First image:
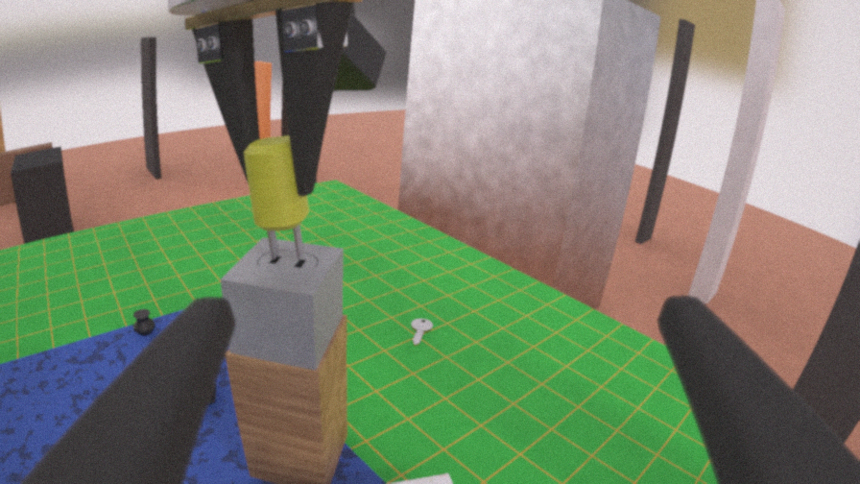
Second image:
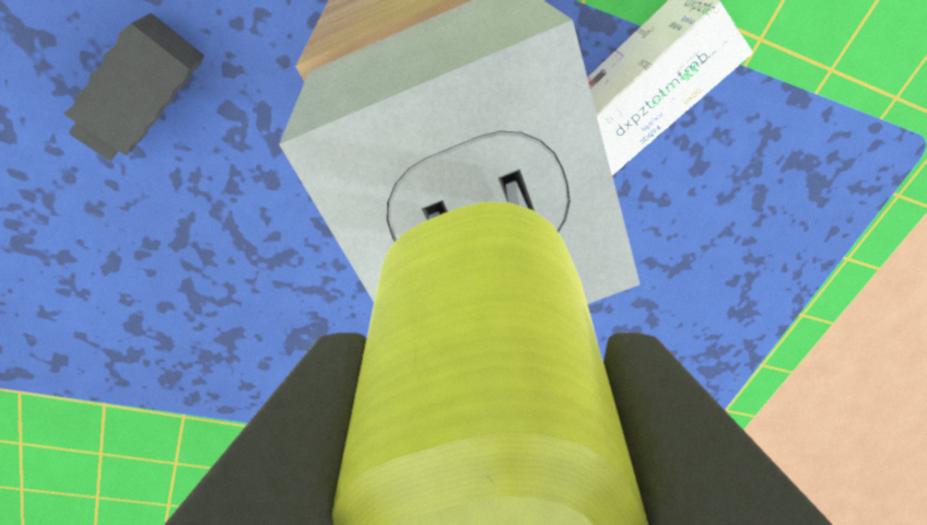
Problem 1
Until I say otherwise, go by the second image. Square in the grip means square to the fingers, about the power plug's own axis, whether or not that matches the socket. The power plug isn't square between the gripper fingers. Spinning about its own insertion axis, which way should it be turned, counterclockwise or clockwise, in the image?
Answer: clockwise
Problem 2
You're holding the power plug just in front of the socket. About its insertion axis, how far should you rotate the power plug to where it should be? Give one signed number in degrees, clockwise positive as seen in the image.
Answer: +4°
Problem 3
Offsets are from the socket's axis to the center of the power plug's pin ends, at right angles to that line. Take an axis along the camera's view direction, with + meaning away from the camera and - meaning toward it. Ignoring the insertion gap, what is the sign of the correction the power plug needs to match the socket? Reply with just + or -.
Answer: +
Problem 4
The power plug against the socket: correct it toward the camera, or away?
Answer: away
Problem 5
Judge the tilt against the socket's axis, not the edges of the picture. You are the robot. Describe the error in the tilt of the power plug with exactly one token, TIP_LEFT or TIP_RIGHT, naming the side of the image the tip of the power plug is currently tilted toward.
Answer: TIP_RIGHT
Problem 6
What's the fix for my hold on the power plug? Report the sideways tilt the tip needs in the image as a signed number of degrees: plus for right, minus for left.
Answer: -7°
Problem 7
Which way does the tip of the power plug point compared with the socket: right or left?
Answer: Right
